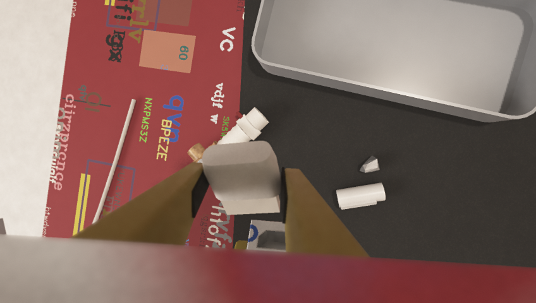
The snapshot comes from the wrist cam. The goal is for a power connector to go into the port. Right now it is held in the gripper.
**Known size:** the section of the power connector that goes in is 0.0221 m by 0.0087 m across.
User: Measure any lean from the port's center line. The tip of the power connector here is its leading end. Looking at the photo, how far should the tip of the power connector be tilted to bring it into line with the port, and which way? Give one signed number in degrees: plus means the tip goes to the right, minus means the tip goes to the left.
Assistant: -6.5°
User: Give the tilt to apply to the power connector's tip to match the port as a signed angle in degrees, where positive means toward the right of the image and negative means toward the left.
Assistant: -6.5°
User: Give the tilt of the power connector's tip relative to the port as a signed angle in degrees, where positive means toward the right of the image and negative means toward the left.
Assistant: +6.5°
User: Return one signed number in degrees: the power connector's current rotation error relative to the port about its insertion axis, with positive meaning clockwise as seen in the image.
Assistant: -3.7
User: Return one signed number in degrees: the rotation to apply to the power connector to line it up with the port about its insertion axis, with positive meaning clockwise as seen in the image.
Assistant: 3.7
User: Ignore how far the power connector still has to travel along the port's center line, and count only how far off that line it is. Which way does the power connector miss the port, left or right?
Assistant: left
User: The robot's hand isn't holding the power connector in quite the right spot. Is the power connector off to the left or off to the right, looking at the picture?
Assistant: It's off to the left.
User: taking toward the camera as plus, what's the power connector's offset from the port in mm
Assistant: -2.2 mm
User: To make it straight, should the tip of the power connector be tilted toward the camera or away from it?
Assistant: The tip should be tilted 2.2° away from the camera.
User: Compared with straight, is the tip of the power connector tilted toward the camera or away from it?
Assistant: The tip is tilted 2.2° toward the camera.
